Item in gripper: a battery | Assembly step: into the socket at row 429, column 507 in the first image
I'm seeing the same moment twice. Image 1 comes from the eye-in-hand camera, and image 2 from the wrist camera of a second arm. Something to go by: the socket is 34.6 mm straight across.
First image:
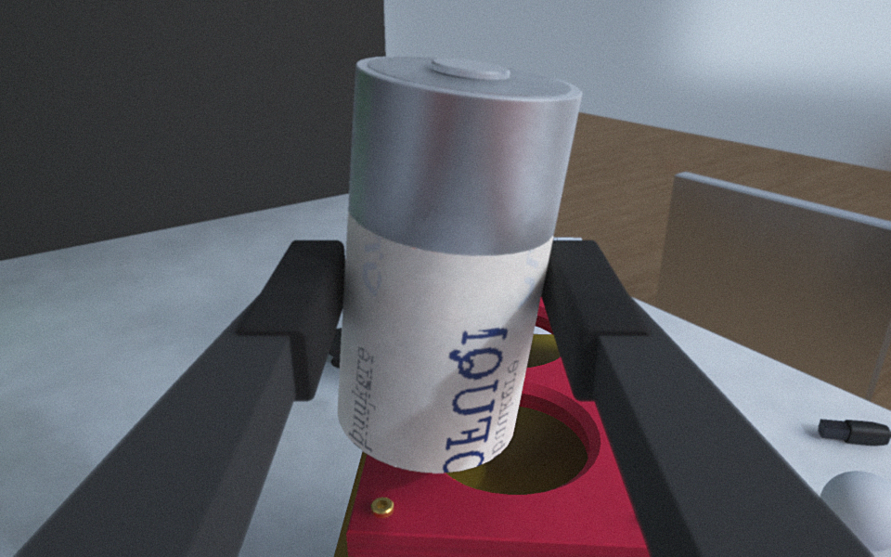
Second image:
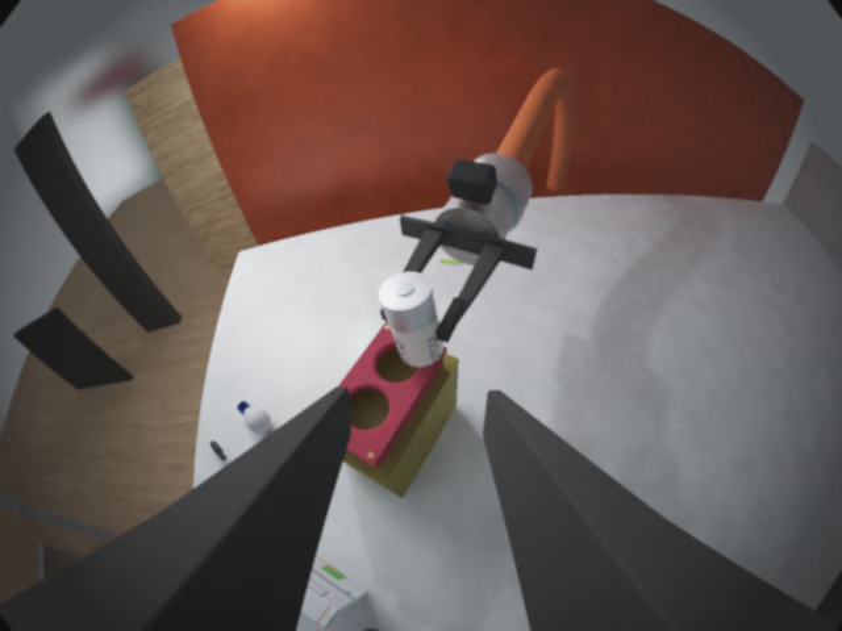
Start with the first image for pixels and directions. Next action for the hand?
Tilt the battery's tail end 7 deg left, pivoting on its lower end. Shift the battery 16.2 mm right and 12.9 mm away from the camera. Then push it straight in.
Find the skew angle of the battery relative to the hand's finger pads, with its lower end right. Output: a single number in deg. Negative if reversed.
-7
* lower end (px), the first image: [426, 412]
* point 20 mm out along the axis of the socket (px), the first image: [511, 348]
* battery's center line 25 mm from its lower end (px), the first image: [441, 293]
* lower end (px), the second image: [421, 348]
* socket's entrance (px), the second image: [396, 362]
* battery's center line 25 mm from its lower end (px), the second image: [415, 327]
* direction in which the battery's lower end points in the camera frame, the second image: [0.16, 0.65, 0.75]
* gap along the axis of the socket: 13.4 mm
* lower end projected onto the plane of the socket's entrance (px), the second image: [423, 357]
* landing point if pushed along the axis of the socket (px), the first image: [427, 468]
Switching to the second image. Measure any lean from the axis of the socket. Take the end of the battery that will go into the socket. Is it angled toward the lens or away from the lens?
Toward the lens
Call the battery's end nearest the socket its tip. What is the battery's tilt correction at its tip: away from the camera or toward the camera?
The tip needs 5° away from the camera.
